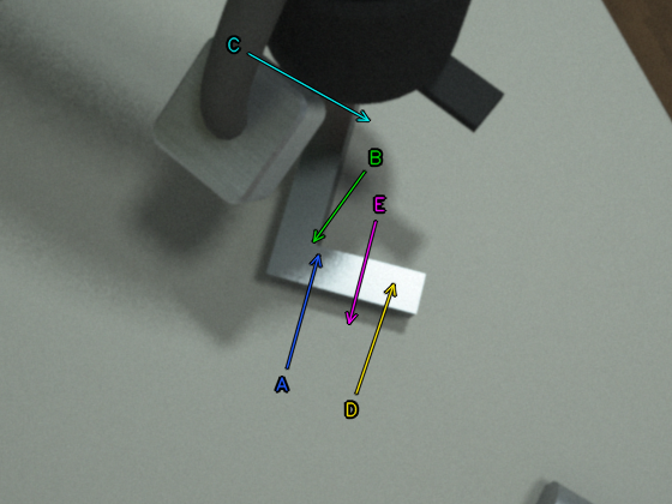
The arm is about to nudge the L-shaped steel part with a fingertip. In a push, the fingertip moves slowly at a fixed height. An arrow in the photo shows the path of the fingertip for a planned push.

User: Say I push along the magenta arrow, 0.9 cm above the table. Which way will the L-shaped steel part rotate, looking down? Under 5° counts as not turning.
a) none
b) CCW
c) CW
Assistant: c
